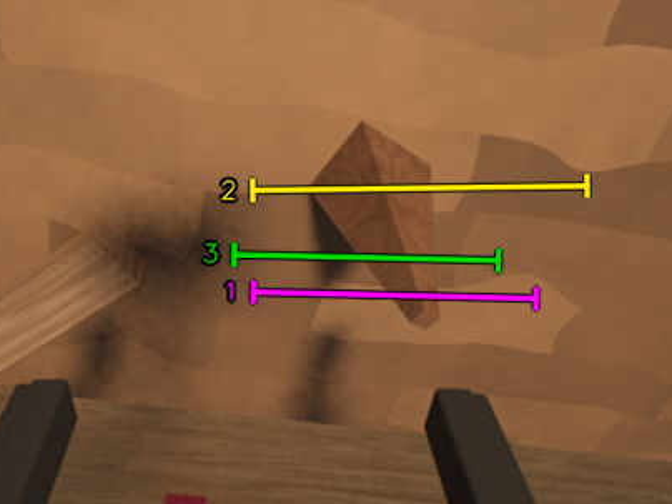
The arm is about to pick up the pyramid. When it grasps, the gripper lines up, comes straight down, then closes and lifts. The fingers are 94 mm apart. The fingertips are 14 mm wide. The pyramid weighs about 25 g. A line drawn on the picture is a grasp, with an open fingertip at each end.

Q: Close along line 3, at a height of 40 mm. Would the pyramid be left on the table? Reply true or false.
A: true
